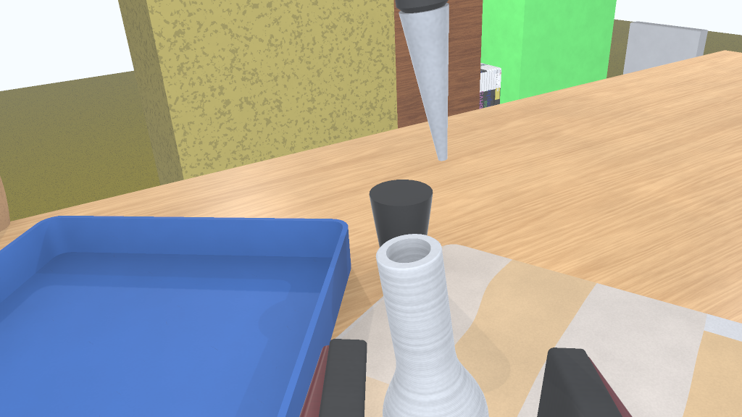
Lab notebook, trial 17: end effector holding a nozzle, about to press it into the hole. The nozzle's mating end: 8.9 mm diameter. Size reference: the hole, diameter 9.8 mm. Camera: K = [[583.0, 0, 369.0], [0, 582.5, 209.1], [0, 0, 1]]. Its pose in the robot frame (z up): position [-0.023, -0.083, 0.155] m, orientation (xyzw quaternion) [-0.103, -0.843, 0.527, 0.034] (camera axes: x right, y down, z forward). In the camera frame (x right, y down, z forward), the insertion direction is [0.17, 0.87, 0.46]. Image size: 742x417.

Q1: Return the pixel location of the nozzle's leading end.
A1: [442, 159]
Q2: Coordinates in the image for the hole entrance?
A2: [408, 250]
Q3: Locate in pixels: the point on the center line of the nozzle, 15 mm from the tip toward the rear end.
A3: [433, 85]
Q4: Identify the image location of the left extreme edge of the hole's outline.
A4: [386, 253]
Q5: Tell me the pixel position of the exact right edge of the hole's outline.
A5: [430, 247]
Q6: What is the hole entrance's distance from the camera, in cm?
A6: 12.6 cm
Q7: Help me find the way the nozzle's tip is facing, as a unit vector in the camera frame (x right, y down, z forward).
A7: [0.17, 0.88, 0.44]
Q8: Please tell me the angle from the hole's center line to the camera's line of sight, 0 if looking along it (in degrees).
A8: 58
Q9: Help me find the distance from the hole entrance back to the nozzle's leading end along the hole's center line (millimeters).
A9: 20
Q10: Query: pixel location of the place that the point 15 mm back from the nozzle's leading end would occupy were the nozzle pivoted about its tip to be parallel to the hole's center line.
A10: [433, 85]
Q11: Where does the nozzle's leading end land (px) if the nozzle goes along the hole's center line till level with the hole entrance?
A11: [453, 245]
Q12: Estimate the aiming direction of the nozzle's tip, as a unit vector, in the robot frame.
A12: [-0.12, 0.02, -0.99]
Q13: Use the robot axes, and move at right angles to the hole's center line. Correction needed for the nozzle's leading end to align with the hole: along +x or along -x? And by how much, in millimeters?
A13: 9 mm +x
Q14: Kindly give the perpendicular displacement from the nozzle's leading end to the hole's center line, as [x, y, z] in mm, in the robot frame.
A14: [9.2, -2.5, -1.1]
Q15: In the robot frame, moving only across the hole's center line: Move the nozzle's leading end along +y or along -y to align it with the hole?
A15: -y
